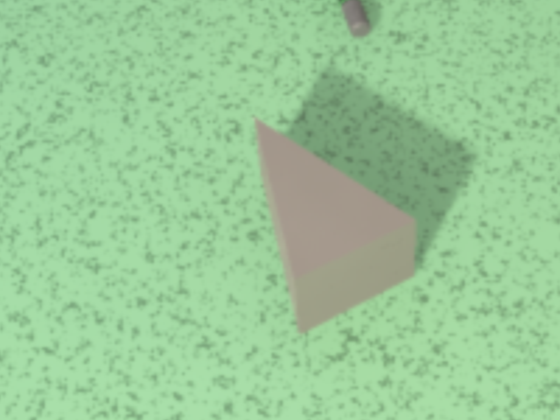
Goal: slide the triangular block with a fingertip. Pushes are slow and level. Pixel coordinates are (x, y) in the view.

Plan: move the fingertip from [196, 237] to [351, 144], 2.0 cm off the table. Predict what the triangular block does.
It slides, and turns clockwise by about 50° (seen from above).
